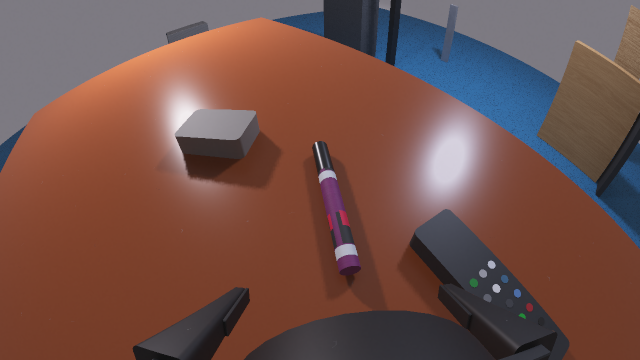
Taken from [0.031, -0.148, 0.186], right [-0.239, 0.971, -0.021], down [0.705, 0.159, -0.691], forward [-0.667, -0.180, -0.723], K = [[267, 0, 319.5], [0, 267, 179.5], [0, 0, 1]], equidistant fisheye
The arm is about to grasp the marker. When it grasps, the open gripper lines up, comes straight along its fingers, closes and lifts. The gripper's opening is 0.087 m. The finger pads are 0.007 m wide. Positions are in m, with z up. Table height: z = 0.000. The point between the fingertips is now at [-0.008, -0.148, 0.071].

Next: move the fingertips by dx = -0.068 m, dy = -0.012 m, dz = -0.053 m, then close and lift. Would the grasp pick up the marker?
No
